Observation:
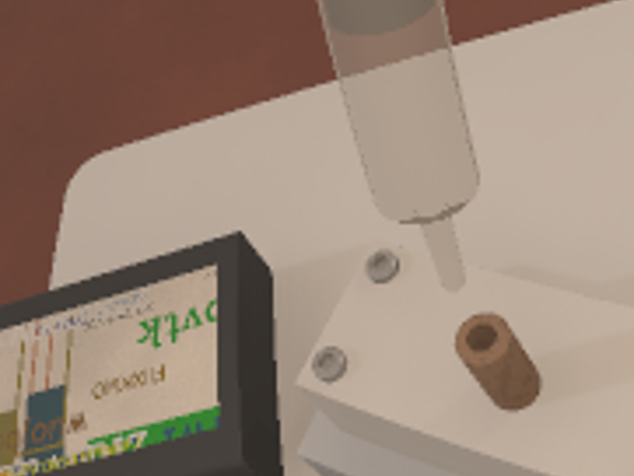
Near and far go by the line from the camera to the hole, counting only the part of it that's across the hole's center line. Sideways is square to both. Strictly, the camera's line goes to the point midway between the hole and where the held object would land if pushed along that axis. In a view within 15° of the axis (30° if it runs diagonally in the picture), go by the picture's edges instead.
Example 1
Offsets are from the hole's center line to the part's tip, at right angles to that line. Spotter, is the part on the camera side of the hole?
Yes

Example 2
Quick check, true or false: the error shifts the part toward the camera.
True

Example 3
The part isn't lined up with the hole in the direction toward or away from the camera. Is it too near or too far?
Too near

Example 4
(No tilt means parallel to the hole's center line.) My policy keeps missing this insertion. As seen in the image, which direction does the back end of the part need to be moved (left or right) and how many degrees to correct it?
Left, 12 degrees

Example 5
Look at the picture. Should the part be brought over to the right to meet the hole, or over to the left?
left

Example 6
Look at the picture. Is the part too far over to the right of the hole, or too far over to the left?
right

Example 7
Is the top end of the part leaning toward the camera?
No
